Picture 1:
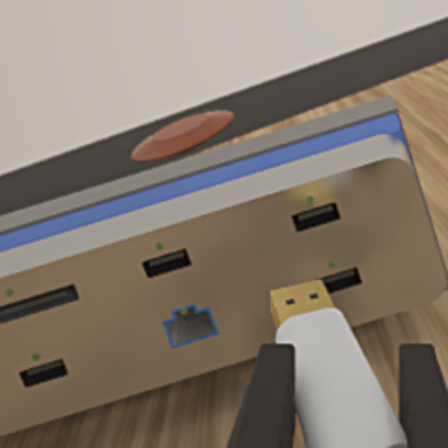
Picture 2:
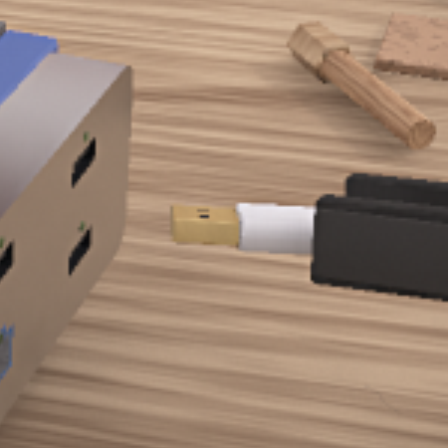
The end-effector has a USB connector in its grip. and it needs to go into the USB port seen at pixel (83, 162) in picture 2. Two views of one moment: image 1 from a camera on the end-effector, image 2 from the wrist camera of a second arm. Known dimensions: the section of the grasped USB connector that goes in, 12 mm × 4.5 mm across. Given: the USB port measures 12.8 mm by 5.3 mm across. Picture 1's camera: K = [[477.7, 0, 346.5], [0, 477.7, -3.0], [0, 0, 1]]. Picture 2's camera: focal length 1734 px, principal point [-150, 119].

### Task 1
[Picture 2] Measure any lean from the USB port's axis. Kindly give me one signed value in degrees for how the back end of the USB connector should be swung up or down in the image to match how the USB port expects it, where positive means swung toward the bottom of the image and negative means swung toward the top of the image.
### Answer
+9°

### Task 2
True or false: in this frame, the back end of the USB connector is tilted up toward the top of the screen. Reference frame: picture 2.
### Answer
True

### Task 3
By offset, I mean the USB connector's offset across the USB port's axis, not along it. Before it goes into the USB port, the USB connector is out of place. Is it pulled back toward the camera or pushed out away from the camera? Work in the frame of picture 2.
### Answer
Pulled back

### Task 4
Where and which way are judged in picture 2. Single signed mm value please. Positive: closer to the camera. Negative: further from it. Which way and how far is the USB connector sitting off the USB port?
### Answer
2.3

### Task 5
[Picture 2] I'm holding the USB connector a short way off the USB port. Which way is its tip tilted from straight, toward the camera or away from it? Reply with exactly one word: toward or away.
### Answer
toward

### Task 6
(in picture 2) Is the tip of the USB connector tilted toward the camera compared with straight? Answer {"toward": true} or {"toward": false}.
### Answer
{"toward": true}

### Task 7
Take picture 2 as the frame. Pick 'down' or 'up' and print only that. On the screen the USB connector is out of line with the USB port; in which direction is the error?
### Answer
down

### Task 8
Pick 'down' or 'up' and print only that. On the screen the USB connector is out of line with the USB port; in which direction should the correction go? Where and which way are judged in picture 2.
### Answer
up
